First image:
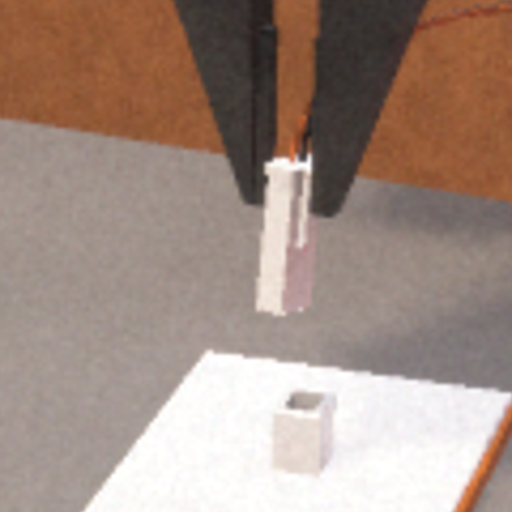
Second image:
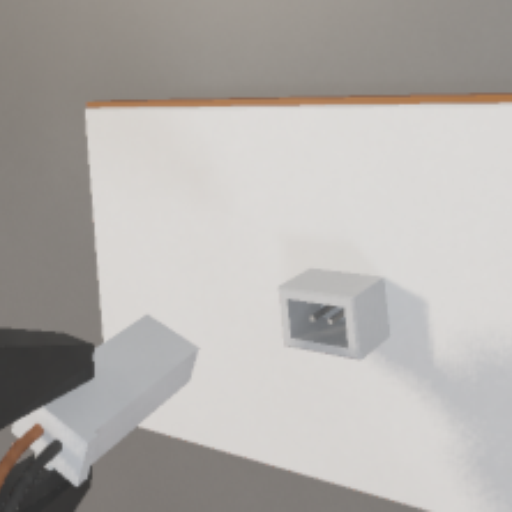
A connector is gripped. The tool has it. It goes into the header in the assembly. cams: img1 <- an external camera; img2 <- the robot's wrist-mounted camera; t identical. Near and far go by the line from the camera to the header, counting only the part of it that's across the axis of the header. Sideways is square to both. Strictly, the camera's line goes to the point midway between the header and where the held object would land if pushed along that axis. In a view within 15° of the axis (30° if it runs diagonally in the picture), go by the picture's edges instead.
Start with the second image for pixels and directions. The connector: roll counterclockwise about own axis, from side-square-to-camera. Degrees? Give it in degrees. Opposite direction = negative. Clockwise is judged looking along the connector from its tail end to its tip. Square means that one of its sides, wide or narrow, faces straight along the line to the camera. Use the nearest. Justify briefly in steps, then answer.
Across its tip, its midline runs from (144, 329) to (195, 363)
Square to the camera, that would run from (151, 318) to (188, 375)
So it's rolled about 30° counterclockwise
Final answer: 30
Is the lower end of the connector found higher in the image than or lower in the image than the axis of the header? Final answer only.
higher
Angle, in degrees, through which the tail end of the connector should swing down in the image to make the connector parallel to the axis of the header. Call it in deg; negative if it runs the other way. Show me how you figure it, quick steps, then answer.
Tip at (169, 346)
20 mm back along its center line: (88, 407)
If it were straight, that would be at (80, 396)
The difference has a component of 13.5 px down in the image
At about 8.71 px/mm, that's 13.5 / 8.71 = 1.5 mm
Its tail end leans asin(1.5 / 20) = 4° that way, so its tip points up in the image
Final answer: -4
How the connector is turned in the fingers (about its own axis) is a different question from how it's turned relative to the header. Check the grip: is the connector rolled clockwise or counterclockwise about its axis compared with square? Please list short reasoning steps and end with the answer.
Across its tip, its midline runs from (144, 329) to (195, 363)
Square in the fingers, that would run from (143, 337) to (196, 355)
So it's rolled about 17° clockwise
Final answer: clockwise
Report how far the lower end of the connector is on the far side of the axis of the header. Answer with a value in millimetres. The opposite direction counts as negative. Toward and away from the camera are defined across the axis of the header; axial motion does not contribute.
9.4
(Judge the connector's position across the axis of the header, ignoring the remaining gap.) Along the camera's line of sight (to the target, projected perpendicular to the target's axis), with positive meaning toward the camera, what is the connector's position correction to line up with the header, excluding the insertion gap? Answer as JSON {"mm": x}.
{"mm": 9.4}
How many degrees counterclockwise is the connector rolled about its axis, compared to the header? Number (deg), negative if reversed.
-24
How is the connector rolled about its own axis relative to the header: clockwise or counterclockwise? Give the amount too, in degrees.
clockwise, 24 degrees
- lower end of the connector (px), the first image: (283, 308)
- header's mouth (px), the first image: (304, 400)
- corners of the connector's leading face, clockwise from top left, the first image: (256, 308), (286, 299), (310, 308), (280, 317)
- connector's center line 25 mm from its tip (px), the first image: (295, 178)
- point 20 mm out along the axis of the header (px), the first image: (306, 300)
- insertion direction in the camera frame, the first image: [0.02, 0.97, 0.22]
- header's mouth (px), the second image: (317, 323)
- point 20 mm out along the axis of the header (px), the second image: (253, 366)
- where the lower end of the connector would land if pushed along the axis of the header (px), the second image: (247, 302)
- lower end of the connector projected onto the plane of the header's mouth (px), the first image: (280, 423)
